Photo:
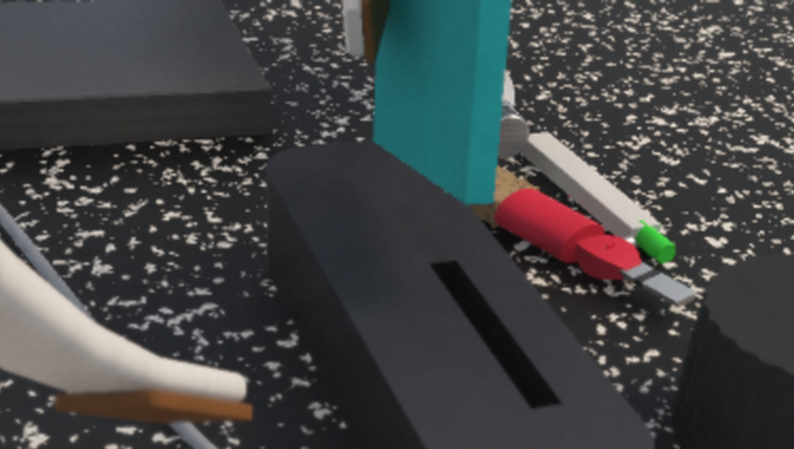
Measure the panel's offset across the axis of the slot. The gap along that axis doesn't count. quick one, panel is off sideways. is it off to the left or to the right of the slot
to the left

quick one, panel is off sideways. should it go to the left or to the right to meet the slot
to the right

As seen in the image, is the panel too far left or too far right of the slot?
Too far left

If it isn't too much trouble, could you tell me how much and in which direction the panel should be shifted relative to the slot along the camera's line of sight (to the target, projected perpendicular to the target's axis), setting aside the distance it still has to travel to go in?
30 mm toward the camera

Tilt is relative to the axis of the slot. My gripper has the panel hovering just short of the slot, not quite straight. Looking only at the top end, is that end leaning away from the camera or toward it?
Away from the camera.

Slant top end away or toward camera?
toward

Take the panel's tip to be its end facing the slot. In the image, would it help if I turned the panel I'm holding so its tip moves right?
No

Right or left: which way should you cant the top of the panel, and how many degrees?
Right, 2 degrees
